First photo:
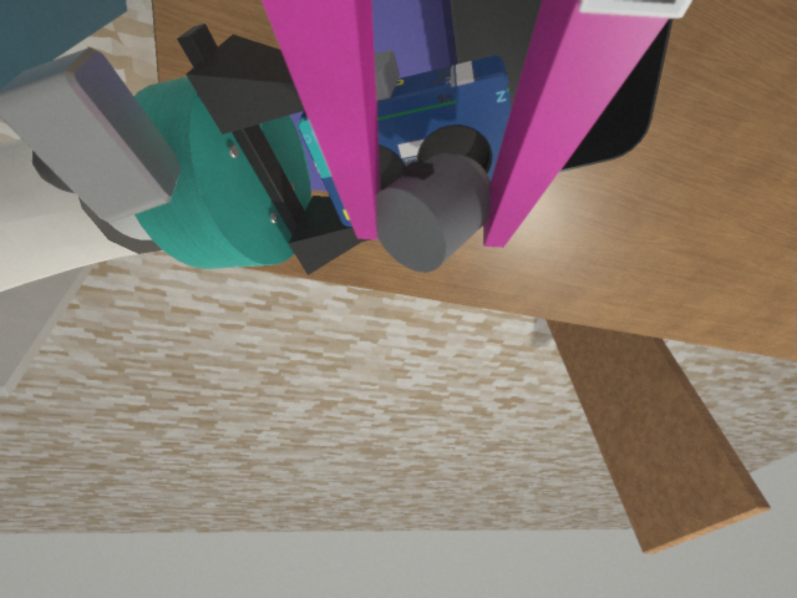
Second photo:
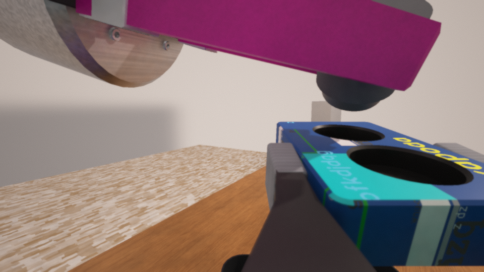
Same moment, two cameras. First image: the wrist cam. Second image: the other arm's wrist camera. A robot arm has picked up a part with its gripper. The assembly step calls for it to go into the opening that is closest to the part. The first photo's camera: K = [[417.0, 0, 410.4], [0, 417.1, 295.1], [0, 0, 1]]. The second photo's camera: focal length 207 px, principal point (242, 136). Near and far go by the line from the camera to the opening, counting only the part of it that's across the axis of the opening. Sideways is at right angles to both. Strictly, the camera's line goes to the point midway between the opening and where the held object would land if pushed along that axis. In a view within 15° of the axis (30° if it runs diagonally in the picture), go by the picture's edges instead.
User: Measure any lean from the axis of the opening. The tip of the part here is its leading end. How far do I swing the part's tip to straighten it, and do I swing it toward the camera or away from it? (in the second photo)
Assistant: 34°, toward the camera

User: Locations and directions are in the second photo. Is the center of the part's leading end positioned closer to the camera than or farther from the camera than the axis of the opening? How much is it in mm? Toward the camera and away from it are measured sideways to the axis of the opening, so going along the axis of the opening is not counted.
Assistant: Farther, 3.2 mm

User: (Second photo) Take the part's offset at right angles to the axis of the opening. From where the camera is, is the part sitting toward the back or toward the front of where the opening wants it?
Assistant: back

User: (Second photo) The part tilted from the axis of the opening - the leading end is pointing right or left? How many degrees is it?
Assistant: Left, 6°

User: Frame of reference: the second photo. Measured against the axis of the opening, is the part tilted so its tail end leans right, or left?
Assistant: Right

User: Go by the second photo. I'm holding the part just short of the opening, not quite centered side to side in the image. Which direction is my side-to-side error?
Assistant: Leftward.

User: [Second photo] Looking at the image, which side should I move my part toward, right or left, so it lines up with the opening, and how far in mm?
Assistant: Right, 0.6 mm
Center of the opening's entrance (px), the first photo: (454, 161)
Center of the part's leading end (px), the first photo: (464, 186)
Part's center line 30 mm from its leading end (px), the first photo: (413, 227)
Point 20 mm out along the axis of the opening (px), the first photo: (455, 191)
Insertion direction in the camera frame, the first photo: [0.05, -0.75, 0.66]
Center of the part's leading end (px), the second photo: (350, 93)
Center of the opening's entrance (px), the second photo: (346, 131)
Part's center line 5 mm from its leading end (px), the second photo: (352, 84)
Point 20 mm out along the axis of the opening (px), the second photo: (352, 85)
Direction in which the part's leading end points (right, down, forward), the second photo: [0.17, 0.64, 0.75]
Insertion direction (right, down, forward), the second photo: [0.00, 0.96, 0.28]
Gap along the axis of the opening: 16.5 mm
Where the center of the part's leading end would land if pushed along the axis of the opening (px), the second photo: (345, 129)
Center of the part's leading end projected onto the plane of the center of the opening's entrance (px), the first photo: (462, 161)

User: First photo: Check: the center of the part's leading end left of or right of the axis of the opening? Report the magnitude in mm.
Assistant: Right, 3.2 mm

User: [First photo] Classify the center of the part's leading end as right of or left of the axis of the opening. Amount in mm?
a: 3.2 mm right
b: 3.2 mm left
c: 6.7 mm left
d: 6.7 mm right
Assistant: a
